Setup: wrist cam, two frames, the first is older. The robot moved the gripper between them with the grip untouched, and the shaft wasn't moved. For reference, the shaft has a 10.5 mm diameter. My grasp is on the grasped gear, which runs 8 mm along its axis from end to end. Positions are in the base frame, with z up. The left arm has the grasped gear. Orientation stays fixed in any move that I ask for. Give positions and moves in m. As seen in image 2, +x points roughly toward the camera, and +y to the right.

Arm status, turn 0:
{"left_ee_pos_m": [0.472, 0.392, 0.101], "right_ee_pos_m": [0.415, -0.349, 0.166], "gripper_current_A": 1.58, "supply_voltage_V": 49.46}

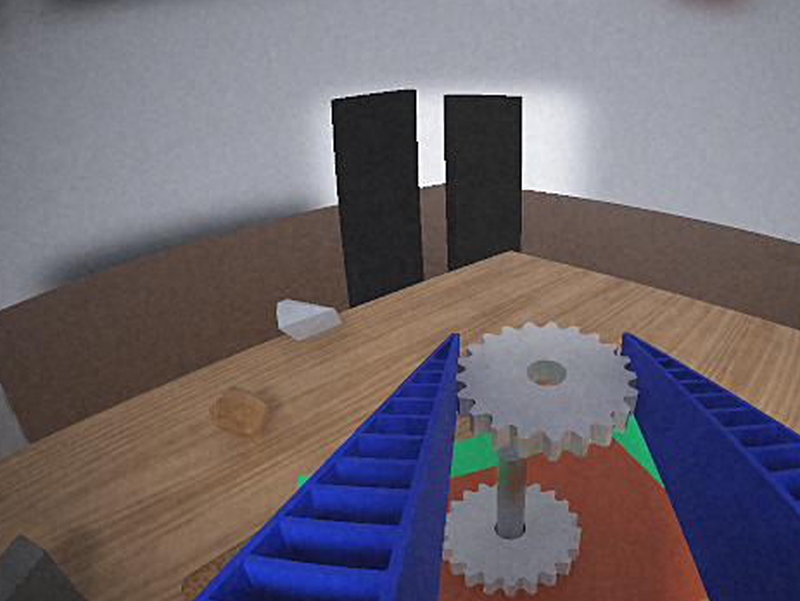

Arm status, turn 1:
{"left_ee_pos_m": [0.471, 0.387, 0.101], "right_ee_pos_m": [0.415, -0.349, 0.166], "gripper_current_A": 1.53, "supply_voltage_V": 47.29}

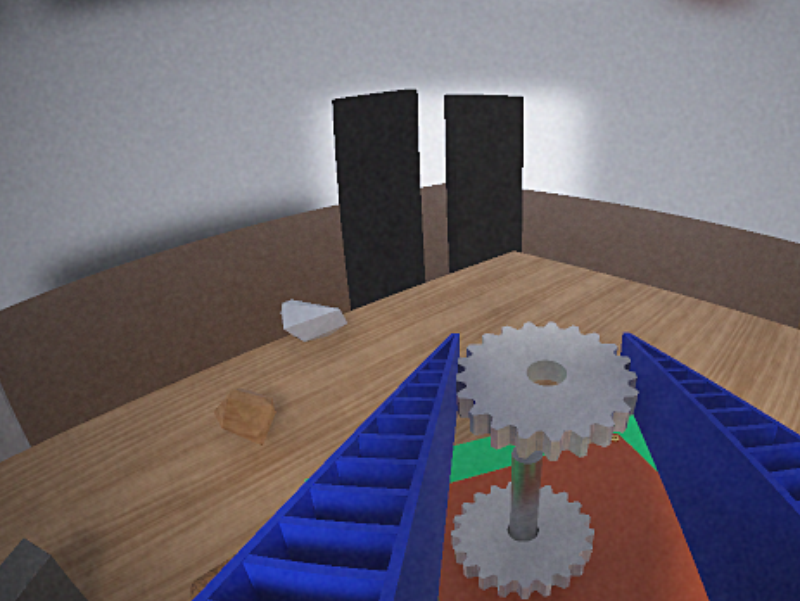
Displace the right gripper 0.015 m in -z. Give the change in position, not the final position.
[0.000, 0.000, -0.015]

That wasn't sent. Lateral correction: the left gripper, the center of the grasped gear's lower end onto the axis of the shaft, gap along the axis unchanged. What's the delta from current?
[0.000, -0.005, 0.000]
